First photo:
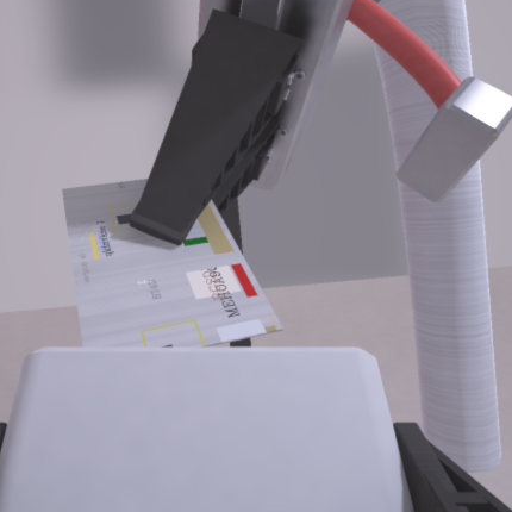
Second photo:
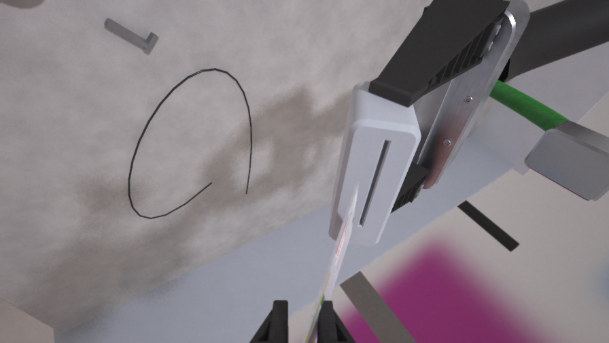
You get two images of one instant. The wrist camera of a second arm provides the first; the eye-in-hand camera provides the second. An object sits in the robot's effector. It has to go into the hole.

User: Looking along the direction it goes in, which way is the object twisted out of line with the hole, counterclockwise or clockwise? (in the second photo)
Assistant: It's twisted 4.1° counterclockwise out of line.
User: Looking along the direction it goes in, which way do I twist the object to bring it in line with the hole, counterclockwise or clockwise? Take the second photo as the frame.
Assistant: Twist it 4.1° clockwise.
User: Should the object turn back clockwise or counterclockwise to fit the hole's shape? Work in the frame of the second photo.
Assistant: clockwise
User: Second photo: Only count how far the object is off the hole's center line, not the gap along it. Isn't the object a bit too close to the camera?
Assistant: No
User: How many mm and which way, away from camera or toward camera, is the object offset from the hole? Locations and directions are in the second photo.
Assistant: 6.8 mm away from the camera.
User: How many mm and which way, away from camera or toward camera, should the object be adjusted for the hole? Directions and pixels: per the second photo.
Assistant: 6.8 mm toward the camera.
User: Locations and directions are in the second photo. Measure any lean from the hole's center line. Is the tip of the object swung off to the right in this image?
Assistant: Yes.
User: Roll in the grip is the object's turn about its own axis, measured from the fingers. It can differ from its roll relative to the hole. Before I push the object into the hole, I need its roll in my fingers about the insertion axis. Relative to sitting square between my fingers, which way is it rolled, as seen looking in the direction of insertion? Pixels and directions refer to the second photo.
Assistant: Counterclockwise
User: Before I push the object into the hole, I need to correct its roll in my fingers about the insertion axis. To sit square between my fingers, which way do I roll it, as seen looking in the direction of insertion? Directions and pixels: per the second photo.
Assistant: Clockwise
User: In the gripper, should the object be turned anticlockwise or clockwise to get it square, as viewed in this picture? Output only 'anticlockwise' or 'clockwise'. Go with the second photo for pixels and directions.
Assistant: clockwise
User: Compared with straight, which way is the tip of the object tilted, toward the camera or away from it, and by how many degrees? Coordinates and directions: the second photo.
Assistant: Toward the camera, 14.5°
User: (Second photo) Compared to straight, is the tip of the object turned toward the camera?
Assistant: Yes
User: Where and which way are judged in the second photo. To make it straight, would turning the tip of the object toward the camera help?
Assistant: No
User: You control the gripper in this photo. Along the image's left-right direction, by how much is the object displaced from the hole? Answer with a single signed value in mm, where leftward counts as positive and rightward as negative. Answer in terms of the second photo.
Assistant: +8.1 mm
